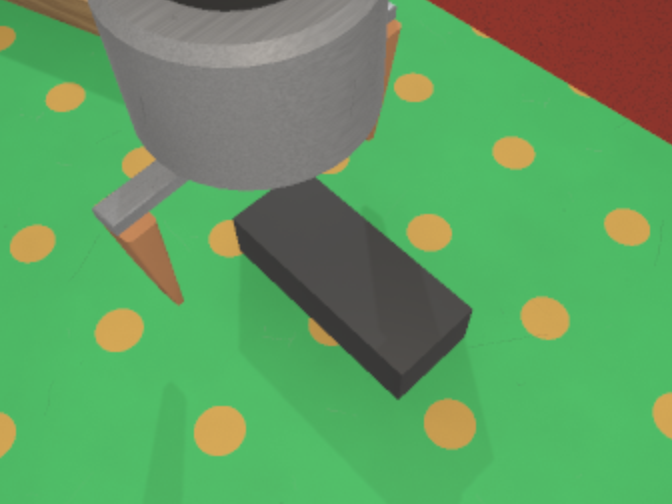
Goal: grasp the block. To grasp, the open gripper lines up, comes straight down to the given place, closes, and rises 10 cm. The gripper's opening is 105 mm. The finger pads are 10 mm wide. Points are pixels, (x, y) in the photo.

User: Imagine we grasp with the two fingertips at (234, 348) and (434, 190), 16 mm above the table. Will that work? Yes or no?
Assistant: Yes
